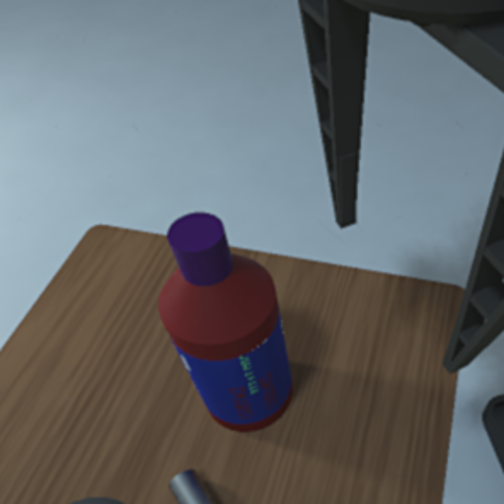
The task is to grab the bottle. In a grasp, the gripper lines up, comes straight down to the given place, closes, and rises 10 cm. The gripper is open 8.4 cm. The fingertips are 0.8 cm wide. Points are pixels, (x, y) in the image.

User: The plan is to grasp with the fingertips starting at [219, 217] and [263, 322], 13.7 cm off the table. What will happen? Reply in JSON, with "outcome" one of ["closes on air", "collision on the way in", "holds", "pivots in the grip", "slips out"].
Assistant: {"outcome": "slips out"}
